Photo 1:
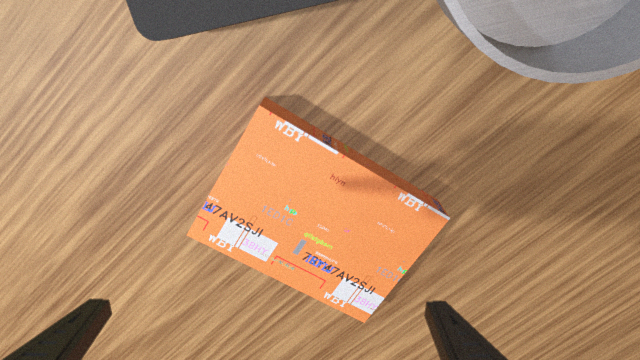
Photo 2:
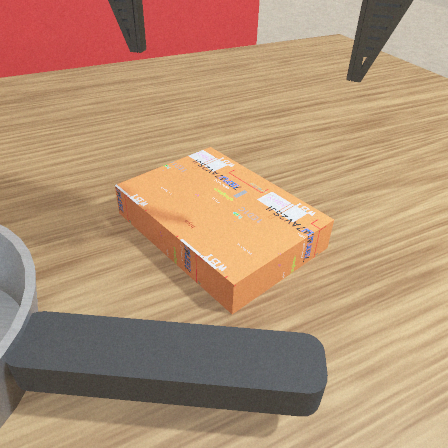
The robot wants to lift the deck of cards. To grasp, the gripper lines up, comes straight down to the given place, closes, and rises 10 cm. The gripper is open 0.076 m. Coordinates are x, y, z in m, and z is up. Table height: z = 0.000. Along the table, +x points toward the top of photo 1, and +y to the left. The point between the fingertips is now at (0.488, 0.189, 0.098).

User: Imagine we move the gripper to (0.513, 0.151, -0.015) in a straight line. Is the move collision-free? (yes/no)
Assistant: no
